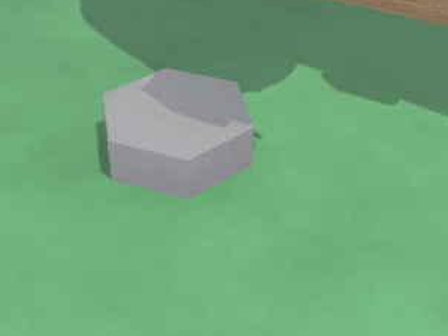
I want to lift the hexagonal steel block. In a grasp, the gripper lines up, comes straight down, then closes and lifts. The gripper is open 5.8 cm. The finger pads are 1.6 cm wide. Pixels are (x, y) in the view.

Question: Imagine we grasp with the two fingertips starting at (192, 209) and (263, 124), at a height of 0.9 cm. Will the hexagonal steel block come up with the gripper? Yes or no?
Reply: No
